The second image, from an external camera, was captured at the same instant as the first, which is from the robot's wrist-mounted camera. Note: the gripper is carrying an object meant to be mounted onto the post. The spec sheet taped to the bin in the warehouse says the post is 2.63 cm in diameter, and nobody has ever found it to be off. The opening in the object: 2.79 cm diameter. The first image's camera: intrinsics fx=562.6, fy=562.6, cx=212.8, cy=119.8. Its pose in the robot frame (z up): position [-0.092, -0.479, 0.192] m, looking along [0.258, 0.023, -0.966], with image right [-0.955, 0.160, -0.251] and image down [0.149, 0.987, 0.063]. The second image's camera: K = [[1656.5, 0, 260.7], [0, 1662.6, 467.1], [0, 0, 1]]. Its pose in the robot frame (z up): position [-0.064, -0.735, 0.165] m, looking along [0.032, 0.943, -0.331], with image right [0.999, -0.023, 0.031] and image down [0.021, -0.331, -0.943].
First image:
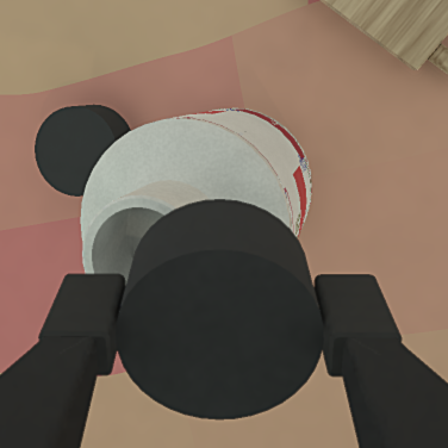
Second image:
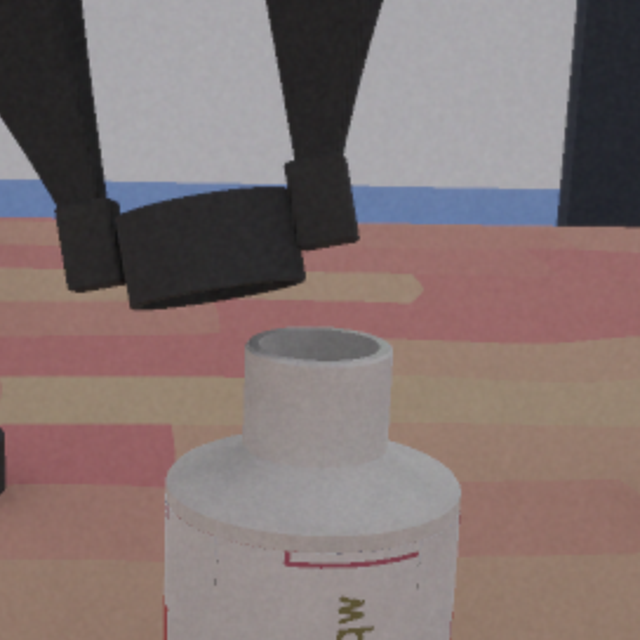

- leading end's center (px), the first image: [219, 277]
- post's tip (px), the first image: [140, 260]
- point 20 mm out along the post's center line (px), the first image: [95, 297]
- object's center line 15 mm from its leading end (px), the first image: [219, 335]
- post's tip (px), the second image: [319, 344]
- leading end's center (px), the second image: [218, 295]
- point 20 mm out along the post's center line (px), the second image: [324, 232]
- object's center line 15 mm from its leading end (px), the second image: [204, 210]
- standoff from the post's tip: 8 mm
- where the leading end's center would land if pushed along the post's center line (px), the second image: [217, 338]
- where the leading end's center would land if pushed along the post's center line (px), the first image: [229, 263]

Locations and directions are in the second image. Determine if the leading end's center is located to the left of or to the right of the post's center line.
left

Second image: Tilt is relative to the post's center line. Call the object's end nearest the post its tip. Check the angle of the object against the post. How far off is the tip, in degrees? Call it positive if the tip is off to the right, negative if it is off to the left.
+11°

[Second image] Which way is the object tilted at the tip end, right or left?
Right

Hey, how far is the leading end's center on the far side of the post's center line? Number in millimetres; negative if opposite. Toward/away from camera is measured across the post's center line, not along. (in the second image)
2

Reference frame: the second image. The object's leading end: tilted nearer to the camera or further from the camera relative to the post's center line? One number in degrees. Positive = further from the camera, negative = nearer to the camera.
-18

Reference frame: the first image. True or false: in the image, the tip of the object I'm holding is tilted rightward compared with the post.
False

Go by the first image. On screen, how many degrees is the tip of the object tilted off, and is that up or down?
16°, up

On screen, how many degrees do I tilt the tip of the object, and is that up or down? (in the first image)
16°, down

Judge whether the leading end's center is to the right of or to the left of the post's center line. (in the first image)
right

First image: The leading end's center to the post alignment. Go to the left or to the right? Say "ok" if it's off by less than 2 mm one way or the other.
left
